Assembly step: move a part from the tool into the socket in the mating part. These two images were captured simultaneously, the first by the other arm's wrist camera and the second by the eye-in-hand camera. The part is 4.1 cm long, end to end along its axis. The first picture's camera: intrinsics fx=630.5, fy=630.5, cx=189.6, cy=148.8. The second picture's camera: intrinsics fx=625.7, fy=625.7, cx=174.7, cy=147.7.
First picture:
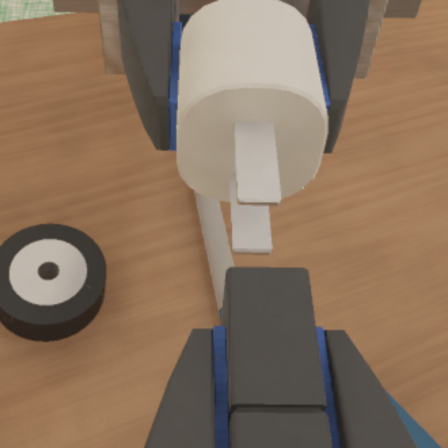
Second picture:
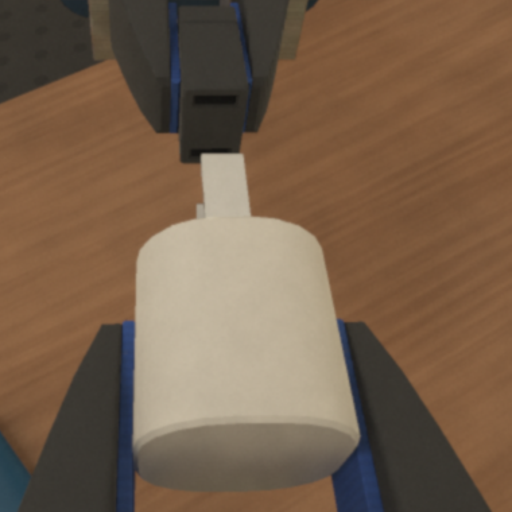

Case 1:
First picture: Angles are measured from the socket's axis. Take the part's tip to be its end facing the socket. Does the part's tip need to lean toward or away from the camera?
It needs to lean away from the camera.
